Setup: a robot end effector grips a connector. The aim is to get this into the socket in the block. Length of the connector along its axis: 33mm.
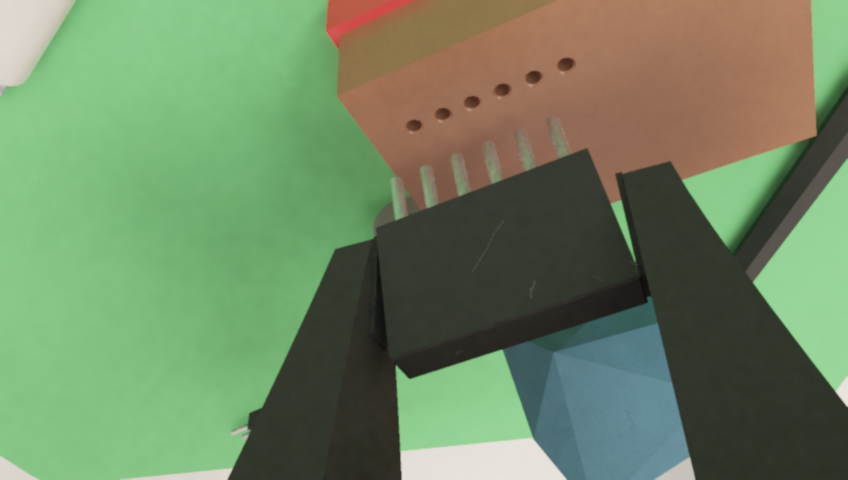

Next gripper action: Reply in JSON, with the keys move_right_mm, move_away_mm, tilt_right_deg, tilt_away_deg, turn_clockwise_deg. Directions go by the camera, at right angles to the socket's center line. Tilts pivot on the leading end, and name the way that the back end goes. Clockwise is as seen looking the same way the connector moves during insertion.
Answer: {"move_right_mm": 3.6, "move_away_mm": -3.3, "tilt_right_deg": -4, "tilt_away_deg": 1, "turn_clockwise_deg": -3}
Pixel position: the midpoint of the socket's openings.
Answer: [487, 97]
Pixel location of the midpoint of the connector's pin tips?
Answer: [472, 151]
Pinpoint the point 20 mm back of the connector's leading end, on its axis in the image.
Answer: [497, 251]
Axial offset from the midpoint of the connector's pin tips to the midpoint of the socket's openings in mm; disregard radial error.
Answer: 8 mm
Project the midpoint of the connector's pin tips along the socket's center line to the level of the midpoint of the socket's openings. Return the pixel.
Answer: [467, 117]
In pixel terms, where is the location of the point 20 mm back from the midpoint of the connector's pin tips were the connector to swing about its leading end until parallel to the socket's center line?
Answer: [486, 254]
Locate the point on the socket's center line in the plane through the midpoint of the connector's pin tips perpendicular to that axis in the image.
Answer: [493, 132]
